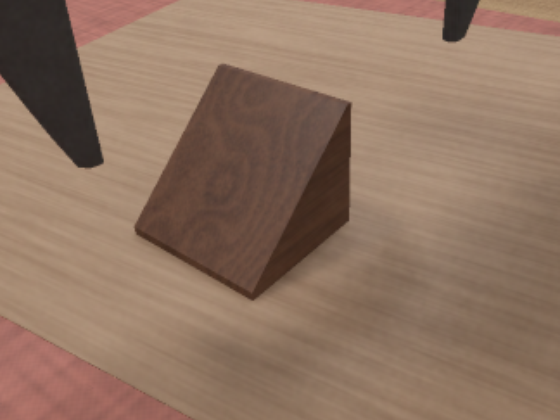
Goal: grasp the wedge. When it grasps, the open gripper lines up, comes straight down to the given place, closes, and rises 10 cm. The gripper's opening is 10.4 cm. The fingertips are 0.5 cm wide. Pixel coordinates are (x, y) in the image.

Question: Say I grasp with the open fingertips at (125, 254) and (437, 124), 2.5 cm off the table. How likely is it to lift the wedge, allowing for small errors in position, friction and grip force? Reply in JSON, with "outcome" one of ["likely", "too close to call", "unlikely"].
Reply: {"outcome": "unlikely"}
